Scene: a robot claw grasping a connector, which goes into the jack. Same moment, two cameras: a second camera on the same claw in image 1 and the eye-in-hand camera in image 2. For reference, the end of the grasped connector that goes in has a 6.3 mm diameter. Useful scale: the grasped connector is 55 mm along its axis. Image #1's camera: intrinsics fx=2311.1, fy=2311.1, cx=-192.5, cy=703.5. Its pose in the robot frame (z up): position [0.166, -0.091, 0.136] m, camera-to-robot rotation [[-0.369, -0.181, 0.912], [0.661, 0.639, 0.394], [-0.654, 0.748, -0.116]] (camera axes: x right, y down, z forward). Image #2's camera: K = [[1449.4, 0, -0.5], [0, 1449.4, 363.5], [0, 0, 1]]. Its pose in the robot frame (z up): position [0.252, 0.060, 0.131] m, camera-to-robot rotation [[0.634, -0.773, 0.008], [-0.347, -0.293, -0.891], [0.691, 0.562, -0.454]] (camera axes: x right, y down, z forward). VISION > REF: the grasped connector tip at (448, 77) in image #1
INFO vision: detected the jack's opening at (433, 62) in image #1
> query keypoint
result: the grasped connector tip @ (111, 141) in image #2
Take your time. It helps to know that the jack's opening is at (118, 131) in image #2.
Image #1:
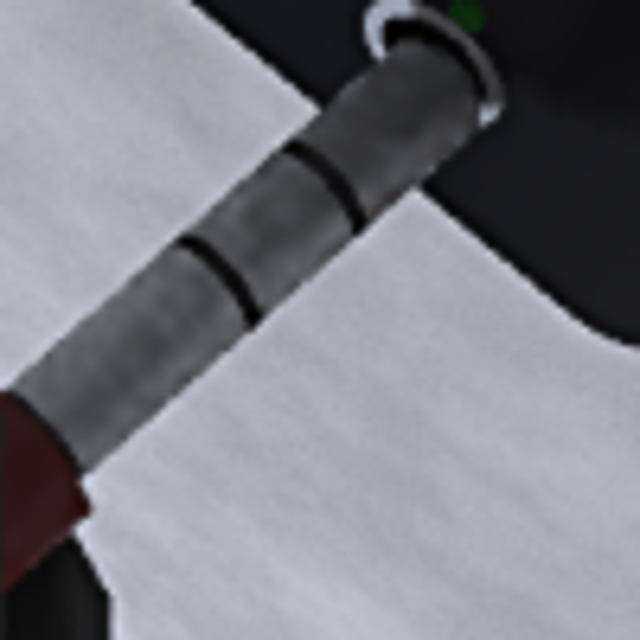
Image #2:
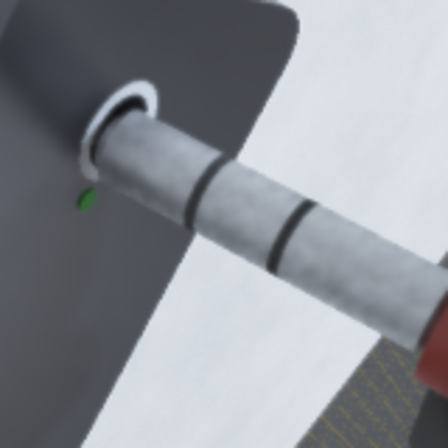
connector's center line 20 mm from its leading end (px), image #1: (170, 322)
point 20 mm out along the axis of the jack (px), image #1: (197, 333)
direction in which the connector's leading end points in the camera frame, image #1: [0.75, -0.66, 0.04]
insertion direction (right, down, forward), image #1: [0.65, -0.75, 0.12]
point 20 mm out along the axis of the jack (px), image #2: (314, 263)
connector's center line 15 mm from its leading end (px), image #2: (272, 226)
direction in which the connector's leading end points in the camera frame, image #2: [-0.79, -0.49, 0.37]
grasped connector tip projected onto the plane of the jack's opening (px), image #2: (107, 138)
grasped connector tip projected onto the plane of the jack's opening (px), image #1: (454, 71)
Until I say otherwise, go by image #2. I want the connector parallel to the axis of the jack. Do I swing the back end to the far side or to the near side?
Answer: near side
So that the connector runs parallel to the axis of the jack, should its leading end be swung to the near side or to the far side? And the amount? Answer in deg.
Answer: far side, 6.4 degrees
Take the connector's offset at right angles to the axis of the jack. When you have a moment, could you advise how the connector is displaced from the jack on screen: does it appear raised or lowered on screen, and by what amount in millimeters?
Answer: Lowered, 1 mm
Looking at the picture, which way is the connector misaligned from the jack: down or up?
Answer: Down
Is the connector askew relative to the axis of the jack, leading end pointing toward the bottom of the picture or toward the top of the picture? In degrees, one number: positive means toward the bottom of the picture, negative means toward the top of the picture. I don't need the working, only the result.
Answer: +5.5
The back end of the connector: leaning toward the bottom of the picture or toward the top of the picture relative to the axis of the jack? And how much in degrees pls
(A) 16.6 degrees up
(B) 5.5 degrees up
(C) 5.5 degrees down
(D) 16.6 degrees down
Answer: B
